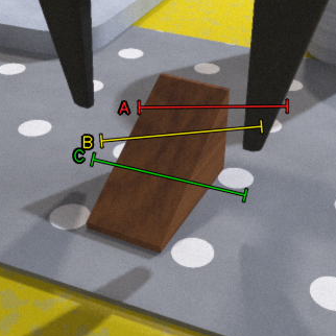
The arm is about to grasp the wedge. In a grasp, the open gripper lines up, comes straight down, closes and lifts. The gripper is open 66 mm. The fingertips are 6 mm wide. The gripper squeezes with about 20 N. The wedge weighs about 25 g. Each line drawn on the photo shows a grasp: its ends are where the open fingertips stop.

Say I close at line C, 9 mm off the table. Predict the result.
It's held firmly, and lifts cleanly.
